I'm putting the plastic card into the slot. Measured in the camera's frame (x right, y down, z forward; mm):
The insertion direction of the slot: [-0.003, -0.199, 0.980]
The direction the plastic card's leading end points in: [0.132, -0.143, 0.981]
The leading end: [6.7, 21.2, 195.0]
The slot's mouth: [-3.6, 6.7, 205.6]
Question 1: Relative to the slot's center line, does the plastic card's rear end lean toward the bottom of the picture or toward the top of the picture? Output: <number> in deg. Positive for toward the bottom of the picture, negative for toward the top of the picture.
-3

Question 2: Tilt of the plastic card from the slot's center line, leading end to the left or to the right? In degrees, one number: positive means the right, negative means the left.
8

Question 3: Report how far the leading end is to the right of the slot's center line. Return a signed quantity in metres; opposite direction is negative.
0.0102

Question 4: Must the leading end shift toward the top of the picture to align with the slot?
yes
